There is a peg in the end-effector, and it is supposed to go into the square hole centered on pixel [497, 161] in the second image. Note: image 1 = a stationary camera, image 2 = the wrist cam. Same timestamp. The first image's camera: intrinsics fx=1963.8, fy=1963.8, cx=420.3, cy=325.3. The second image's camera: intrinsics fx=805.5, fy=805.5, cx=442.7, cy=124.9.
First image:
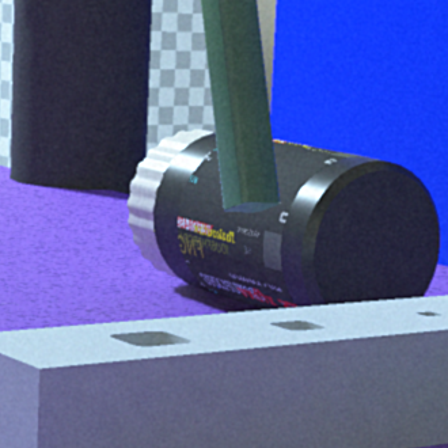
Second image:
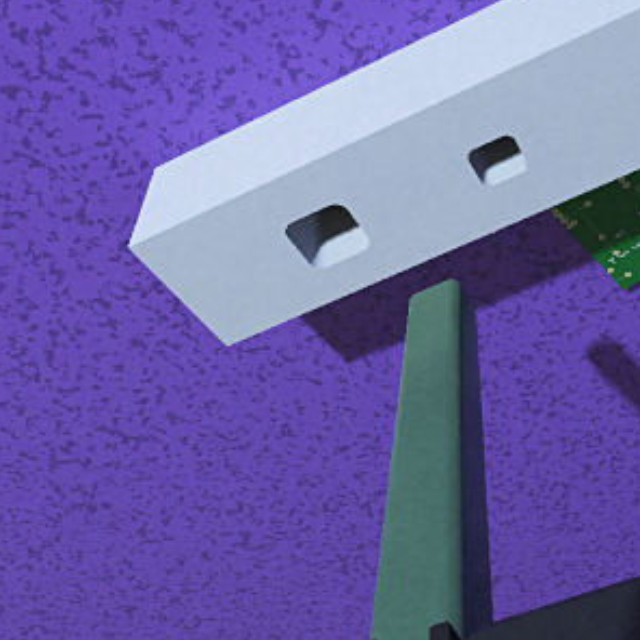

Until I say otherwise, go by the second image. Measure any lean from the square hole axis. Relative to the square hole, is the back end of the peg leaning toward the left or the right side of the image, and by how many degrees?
Toward the left side, 3 degrees

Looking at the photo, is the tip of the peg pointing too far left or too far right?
It's pointing too far right.

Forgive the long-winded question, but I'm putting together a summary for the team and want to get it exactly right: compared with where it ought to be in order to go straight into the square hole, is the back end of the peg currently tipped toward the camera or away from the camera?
Toward

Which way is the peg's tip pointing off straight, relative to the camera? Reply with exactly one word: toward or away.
away

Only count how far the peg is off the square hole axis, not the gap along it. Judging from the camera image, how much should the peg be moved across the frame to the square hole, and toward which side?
12 mm toward the right

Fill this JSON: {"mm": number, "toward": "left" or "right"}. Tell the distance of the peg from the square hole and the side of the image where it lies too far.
{"mm": 12, "toward": "left"}

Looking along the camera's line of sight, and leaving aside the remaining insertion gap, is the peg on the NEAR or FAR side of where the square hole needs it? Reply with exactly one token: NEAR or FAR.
FAR

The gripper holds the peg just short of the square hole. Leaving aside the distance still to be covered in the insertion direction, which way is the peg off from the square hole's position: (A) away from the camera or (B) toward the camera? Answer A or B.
A
